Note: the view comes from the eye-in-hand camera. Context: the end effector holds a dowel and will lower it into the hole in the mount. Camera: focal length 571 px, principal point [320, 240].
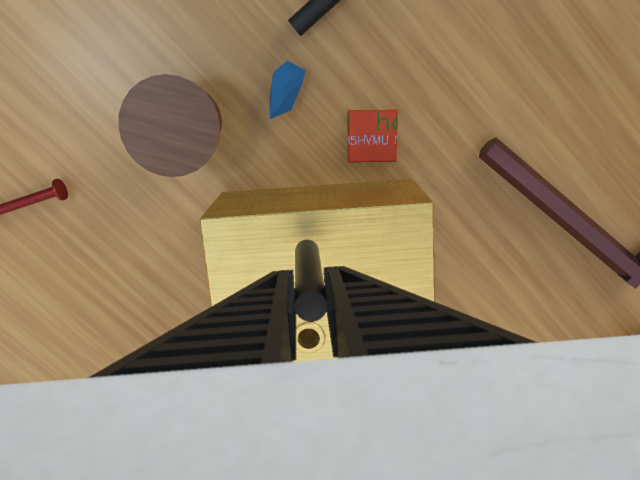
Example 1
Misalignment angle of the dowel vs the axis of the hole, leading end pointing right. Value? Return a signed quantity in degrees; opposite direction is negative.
-2

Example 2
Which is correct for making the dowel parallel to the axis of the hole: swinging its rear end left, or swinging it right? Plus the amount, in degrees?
2° left

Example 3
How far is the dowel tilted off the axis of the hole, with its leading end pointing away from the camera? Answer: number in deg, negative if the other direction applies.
2

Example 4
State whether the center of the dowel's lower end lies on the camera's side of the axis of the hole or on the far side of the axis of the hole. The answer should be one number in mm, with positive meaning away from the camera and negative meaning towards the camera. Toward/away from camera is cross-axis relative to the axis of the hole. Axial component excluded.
-32.8

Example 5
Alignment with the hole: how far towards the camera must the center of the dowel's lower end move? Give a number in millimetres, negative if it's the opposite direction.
-32.8

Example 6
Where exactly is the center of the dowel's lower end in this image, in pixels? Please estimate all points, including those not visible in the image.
[306, 251]

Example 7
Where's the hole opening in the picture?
[308, 338]

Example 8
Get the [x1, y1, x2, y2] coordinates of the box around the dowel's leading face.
[295, 239, 318, 262]

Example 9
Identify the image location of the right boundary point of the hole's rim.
[319, 339]

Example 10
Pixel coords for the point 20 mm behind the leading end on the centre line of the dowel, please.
[308, 271]

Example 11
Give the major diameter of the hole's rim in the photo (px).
23

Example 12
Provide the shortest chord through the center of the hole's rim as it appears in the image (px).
21

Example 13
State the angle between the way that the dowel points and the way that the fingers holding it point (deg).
0

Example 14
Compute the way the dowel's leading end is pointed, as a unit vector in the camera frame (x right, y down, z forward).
[-0.04, -0.24, 0.97]

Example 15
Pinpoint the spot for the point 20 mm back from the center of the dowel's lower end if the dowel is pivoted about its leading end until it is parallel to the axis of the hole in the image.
[305, 274]

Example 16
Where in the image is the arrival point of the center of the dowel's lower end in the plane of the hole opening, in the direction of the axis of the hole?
[307, 241]
